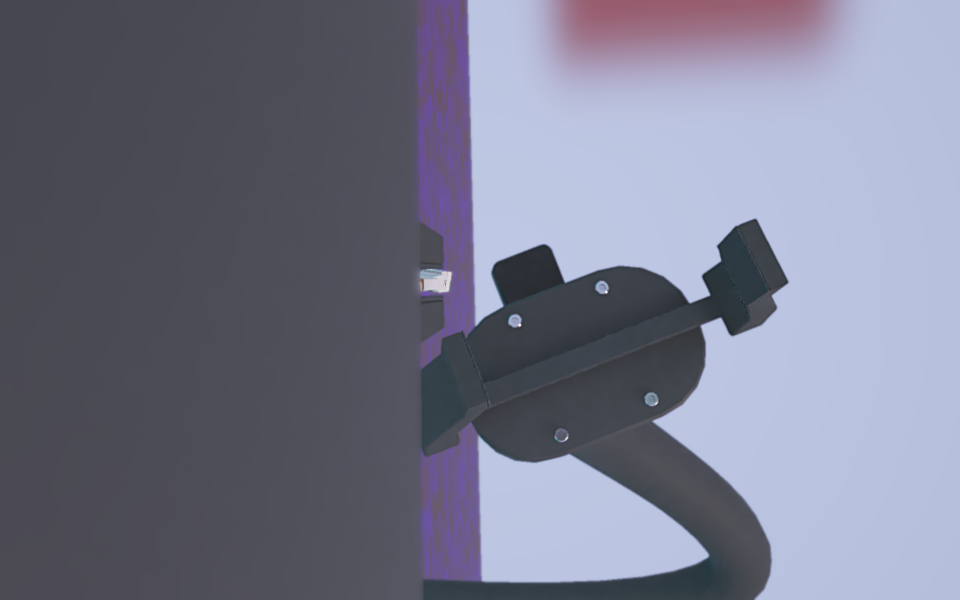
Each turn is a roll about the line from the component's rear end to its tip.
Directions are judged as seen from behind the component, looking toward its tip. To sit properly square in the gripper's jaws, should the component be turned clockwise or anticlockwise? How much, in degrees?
Anticlockwise, 8.9°

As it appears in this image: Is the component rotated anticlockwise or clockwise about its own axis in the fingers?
Clockwise

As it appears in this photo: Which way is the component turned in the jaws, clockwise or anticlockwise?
Clockwise

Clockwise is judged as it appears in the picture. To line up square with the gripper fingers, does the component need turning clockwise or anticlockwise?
Anticlockwise
